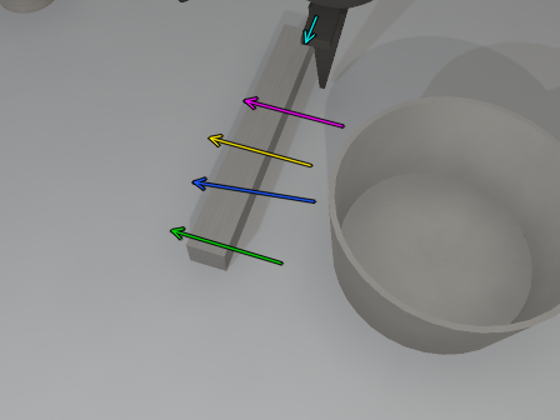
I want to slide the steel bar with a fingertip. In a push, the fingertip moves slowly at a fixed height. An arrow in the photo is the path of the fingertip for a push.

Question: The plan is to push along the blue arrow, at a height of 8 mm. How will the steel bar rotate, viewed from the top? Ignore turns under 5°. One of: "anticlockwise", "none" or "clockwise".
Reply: clockwise
